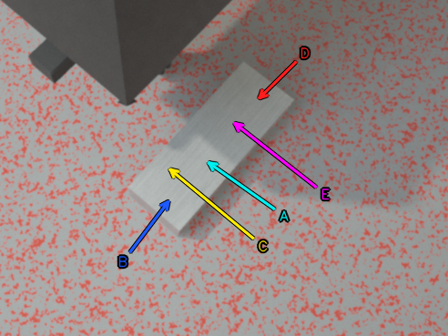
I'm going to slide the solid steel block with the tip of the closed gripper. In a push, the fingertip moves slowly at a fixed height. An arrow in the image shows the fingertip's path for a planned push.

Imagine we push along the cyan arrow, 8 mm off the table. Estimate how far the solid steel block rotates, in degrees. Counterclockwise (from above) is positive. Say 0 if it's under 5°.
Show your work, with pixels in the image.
The push goes from [274, 208] to [209, 162].
In the image, it goes mostly left.
The center of mass is at [210, 148].
The push's line passes below the center of mass.
Pushing left, below the center of mass, turns it clockwise.
Answer: -18
